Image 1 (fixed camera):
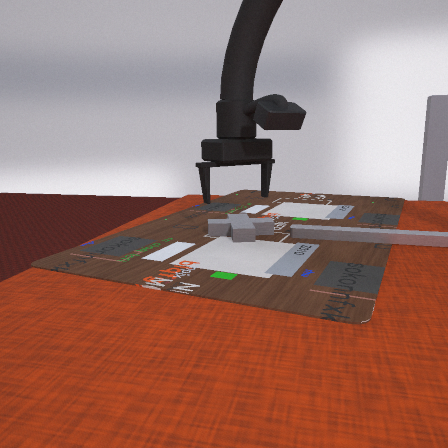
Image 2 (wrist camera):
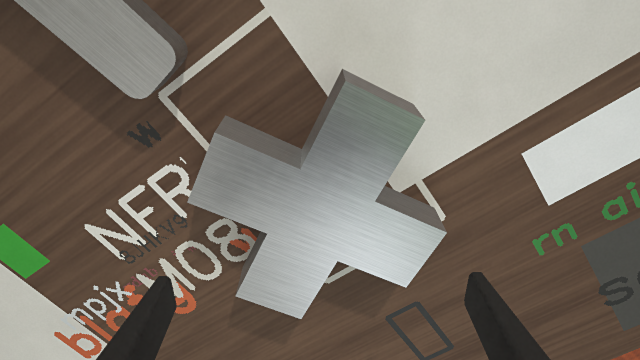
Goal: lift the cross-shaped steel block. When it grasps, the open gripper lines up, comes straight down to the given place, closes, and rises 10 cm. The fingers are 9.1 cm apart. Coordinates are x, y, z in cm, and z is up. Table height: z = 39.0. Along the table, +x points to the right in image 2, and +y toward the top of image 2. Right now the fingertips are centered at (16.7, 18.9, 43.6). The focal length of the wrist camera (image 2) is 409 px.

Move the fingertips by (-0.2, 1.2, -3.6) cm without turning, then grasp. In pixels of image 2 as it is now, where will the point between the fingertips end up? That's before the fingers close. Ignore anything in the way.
(313, 199)

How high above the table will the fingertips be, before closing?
1.0 cm

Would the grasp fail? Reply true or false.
false
